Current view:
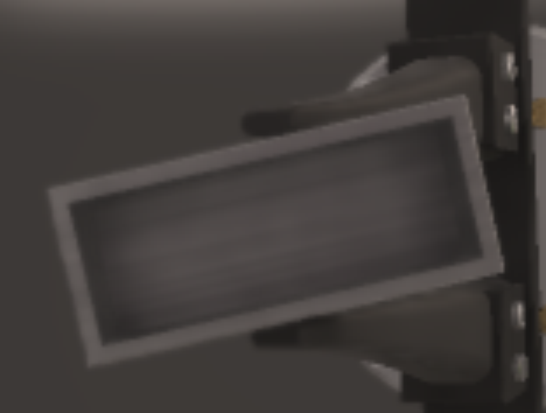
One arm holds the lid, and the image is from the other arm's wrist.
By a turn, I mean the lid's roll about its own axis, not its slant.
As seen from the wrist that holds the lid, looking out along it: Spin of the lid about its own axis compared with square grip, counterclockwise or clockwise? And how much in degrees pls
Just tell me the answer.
clockwise, 10°
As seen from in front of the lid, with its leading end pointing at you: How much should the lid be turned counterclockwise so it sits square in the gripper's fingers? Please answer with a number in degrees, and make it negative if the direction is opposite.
-10
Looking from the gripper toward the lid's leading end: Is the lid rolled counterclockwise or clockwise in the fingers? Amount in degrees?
clockwise, 10°
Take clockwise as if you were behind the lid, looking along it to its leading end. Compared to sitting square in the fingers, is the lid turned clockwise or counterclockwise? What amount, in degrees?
clockwise, 10°
